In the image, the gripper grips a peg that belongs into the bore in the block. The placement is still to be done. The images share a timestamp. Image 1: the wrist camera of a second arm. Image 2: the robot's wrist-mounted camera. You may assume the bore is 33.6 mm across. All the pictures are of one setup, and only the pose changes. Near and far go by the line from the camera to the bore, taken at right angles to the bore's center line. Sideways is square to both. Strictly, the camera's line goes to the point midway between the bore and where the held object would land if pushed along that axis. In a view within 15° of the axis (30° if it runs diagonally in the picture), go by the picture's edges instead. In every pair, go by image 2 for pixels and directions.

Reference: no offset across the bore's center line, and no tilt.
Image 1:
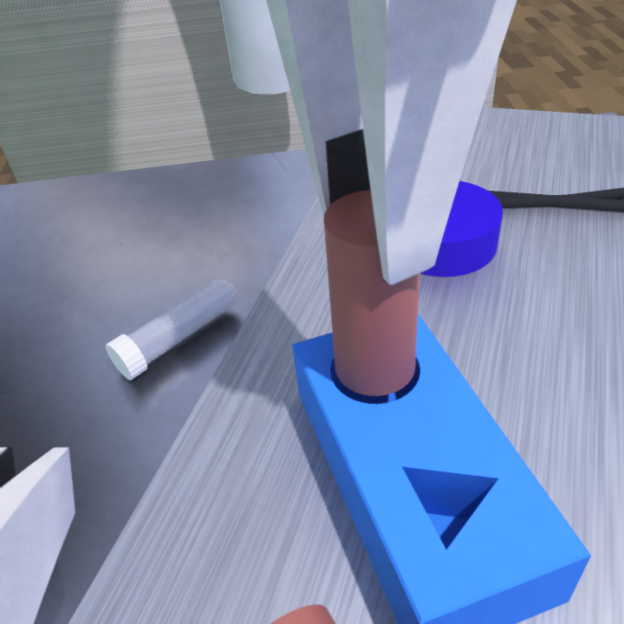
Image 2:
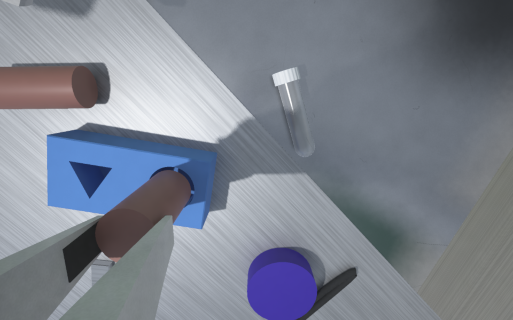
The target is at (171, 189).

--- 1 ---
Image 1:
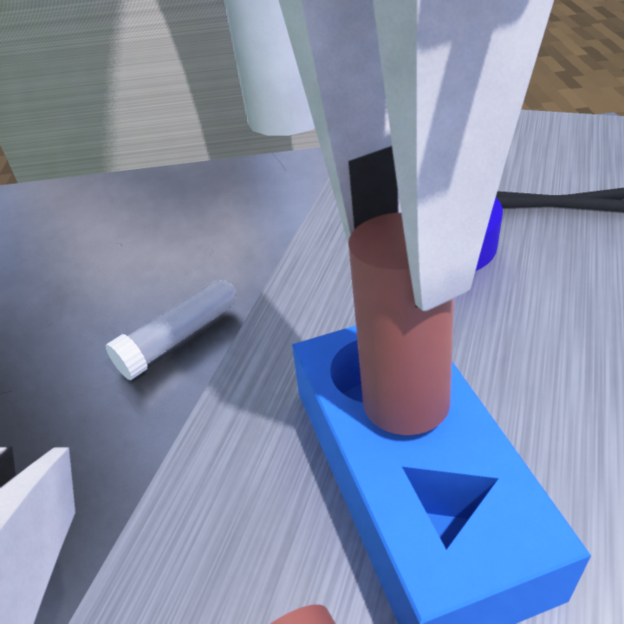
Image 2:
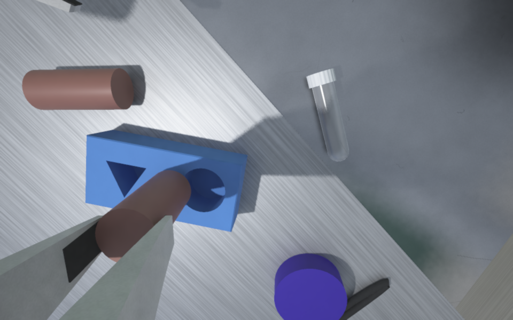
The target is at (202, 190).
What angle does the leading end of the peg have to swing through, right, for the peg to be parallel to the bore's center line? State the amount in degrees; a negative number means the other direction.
5
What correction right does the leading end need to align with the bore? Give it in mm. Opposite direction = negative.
22
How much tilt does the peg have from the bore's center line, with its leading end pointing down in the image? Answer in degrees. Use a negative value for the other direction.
0
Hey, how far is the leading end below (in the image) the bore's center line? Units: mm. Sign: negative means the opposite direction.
-1
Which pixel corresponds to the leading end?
(170, 190)
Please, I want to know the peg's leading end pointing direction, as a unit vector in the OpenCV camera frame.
[0.00, -0.23, 0.97]

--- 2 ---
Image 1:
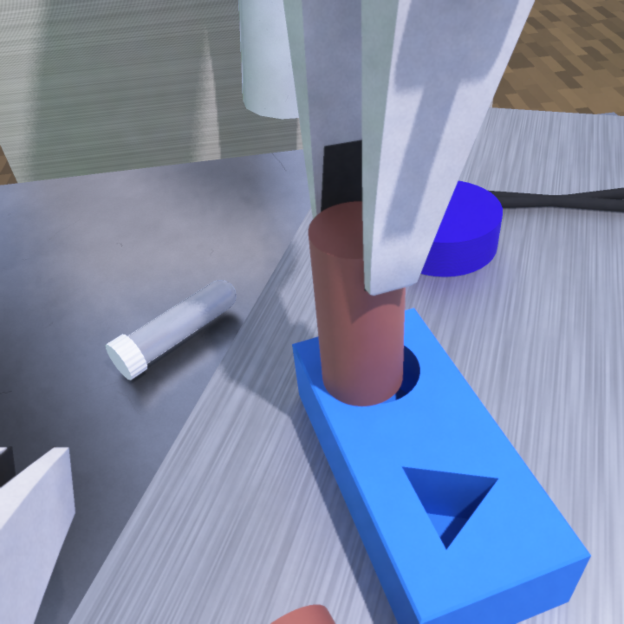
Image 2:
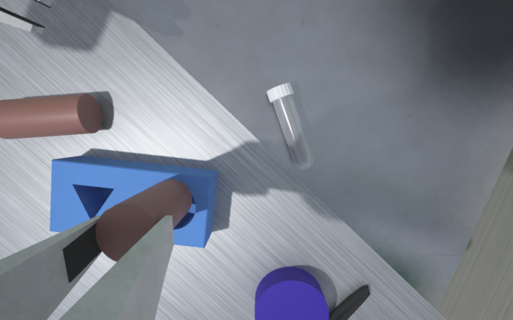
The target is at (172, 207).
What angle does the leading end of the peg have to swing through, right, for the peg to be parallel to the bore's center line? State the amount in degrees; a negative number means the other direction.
0
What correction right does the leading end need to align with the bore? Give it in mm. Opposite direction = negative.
0
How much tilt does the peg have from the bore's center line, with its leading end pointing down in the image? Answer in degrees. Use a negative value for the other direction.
0
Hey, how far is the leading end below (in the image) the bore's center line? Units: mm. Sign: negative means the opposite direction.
-6
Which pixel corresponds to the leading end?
(171, 199)
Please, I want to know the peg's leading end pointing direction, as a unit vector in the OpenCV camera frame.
[0.01, -0.11, 0.99]

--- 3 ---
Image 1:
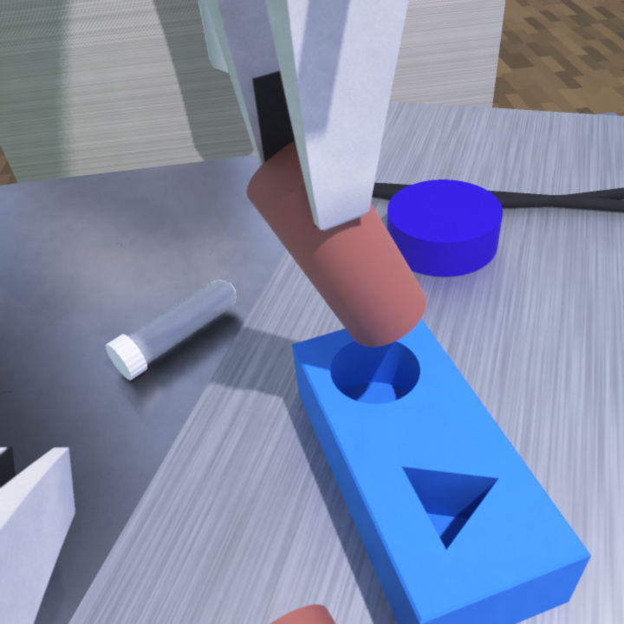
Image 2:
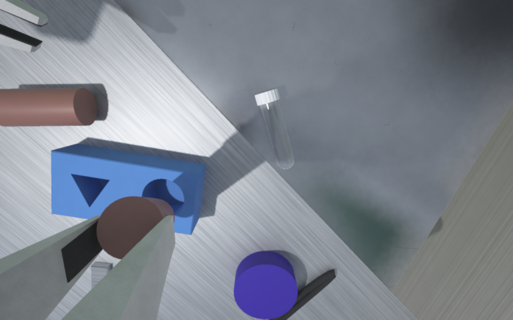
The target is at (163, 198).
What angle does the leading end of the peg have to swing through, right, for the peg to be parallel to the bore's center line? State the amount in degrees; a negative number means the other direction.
12
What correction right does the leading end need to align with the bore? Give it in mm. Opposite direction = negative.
-1
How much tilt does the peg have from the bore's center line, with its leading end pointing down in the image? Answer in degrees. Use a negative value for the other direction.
22
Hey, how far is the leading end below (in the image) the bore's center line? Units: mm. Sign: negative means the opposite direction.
6
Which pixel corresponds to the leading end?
(153, 219)
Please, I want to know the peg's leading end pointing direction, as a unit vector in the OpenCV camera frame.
[-0.21, 0.15, 0.97]

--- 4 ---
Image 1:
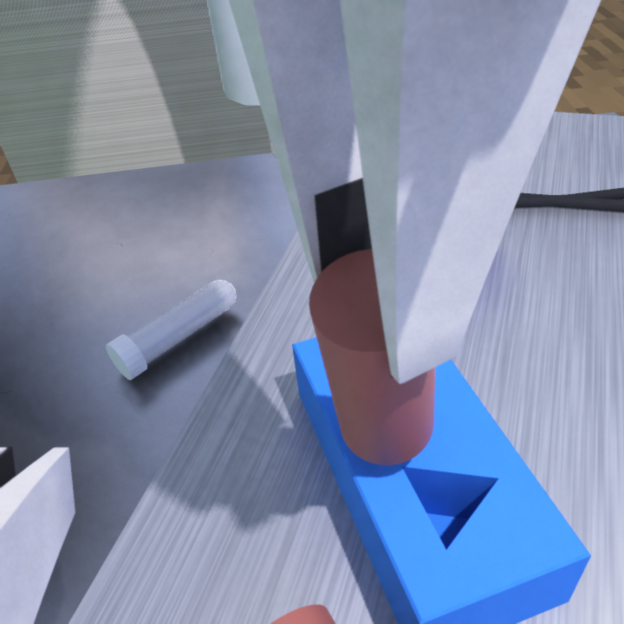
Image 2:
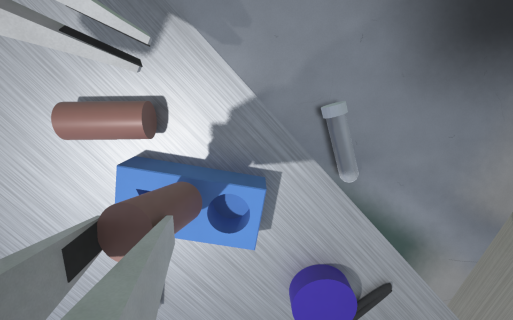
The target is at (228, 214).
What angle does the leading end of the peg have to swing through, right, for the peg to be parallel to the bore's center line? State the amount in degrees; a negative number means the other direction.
-11
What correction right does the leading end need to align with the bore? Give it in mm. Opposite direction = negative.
35
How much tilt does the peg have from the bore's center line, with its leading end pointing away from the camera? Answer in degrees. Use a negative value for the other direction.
5
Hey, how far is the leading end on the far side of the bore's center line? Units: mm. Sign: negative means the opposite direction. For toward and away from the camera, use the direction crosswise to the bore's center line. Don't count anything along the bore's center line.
-1
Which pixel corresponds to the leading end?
(182, 202)
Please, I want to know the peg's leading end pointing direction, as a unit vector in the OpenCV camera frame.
[0.14, -0.07, 0.99]

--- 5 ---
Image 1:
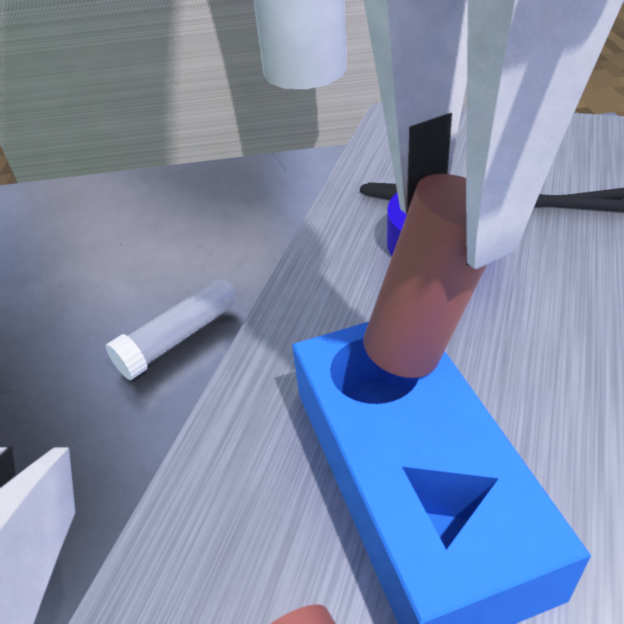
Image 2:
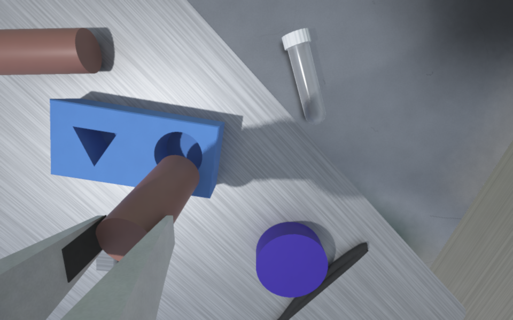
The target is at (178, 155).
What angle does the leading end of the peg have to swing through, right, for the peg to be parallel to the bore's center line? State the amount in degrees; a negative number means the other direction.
-7
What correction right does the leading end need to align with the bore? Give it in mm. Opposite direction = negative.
-1
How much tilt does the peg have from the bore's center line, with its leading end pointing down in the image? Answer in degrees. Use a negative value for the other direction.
-13
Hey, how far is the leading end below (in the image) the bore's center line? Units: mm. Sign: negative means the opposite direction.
12
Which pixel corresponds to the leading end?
(178, 174)
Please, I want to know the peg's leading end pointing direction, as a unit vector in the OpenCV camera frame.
[0.13, -0.45, 0.88]
